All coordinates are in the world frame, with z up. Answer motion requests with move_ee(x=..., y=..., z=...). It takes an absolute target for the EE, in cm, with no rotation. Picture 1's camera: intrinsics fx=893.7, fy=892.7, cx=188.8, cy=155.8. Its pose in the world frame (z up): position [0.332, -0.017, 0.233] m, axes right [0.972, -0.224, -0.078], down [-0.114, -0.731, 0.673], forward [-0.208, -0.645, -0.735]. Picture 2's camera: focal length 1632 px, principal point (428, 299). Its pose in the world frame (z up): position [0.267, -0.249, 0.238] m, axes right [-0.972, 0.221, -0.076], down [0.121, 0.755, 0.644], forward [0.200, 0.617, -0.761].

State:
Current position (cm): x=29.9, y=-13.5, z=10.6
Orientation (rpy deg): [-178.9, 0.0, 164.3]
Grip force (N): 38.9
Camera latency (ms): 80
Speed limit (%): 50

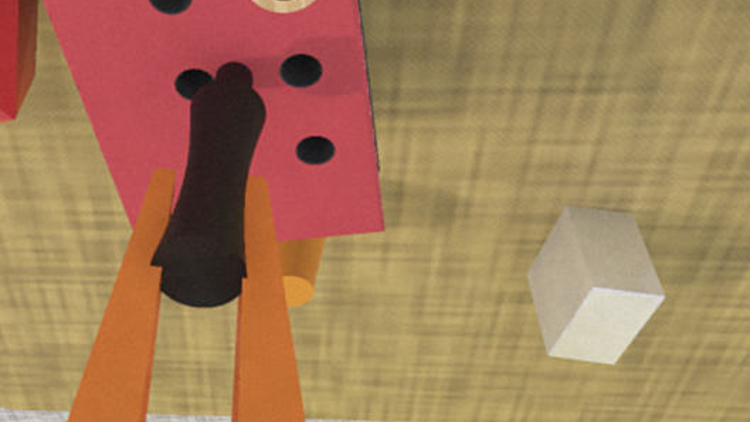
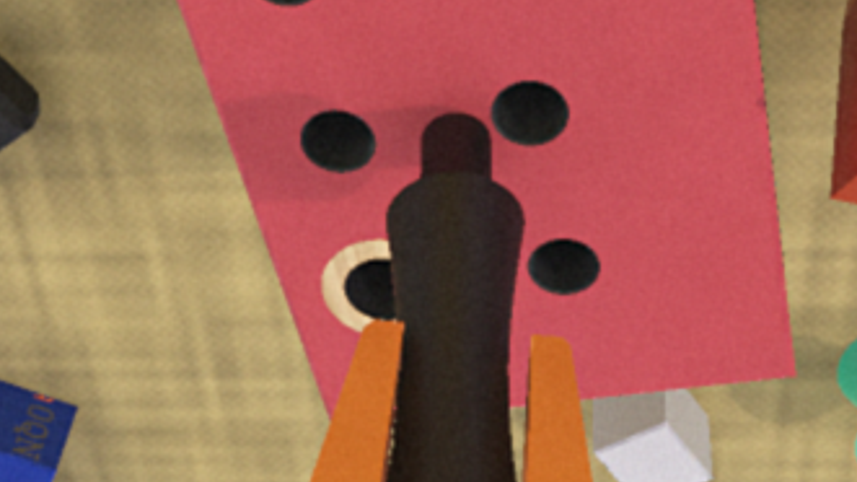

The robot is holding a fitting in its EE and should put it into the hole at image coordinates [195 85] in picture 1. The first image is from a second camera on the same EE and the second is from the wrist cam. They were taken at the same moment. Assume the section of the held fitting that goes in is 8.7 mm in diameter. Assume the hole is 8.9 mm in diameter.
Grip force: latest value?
38.9 N
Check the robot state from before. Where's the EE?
x=29.9, y=-13.5, z=10.6
